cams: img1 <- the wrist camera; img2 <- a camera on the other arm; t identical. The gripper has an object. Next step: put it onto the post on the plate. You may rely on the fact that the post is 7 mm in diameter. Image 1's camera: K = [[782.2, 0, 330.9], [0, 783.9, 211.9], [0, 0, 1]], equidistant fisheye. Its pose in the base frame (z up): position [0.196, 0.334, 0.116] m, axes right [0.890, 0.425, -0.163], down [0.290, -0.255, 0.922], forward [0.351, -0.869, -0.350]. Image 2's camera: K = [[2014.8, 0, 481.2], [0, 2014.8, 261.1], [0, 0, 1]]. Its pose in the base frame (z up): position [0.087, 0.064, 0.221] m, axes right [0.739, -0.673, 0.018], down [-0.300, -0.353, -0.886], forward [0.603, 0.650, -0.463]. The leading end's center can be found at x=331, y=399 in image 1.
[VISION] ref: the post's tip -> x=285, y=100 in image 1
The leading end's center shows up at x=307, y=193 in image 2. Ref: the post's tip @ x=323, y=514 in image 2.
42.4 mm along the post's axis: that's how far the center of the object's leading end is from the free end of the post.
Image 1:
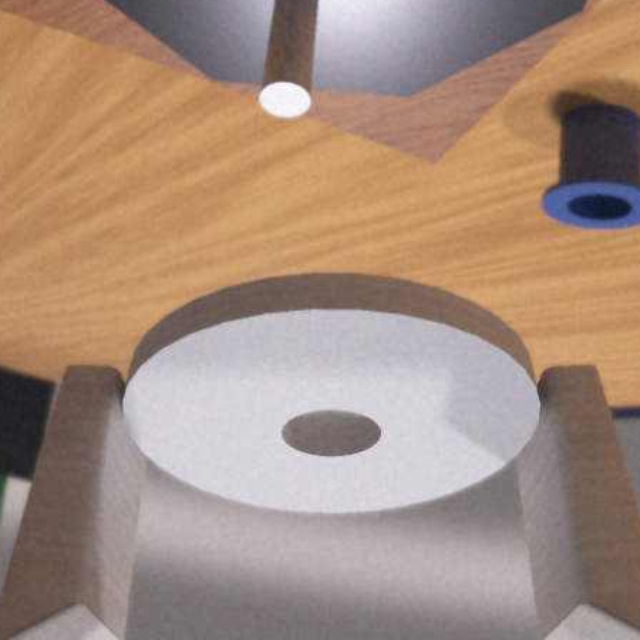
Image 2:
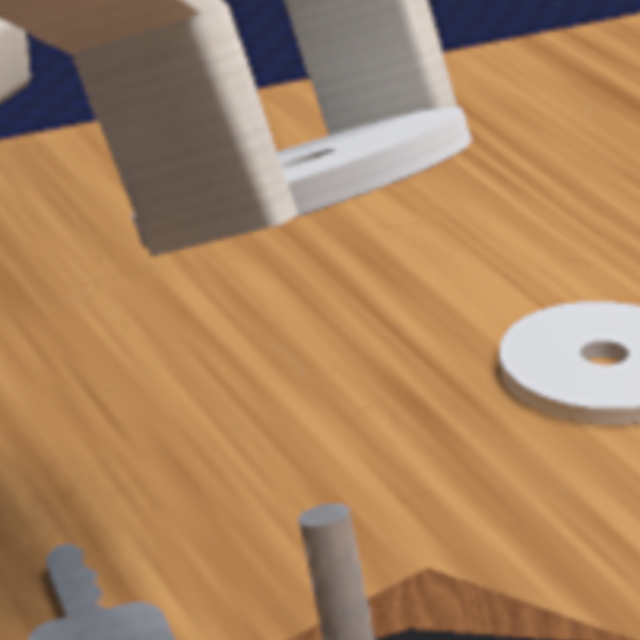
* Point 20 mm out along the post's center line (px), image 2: x=296, y=375
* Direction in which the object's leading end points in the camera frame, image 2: [0.30, 0.94, 0.17]
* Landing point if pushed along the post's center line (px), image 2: x=364, y=488
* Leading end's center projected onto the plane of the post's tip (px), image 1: x=345, y=112
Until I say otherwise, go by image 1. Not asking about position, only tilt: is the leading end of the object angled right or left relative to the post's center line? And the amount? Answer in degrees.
2° left
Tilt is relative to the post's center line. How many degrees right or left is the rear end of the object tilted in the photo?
2° right.
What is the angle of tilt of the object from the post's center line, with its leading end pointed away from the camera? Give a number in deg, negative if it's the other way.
10
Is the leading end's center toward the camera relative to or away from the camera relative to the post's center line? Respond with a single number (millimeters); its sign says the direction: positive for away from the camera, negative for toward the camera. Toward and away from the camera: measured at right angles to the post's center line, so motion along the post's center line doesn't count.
2
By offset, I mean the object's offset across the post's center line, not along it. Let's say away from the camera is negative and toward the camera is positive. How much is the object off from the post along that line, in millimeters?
-2 mm
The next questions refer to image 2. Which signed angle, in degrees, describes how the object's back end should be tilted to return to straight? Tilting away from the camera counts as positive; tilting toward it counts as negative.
-7°
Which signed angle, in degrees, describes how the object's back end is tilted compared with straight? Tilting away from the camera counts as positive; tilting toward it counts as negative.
+7°
